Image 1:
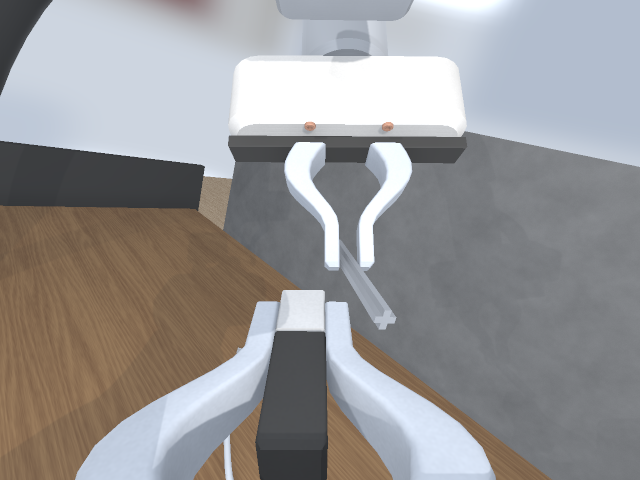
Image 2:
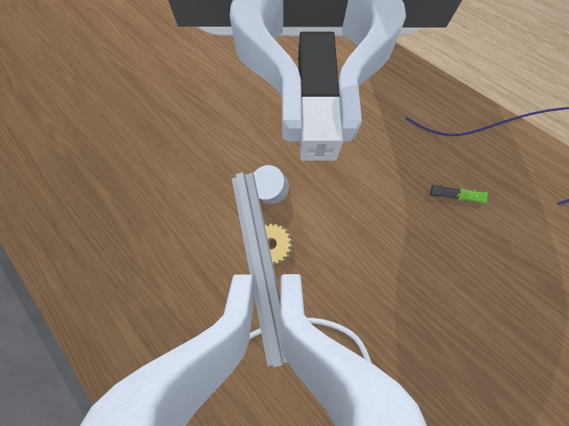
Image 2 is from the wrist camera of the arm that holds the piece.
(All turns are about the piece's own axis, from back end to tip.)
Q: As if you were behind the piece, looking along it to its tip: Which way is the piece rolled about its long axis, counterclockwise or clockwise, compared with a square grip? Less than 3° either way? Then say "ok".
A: Counterclockwise
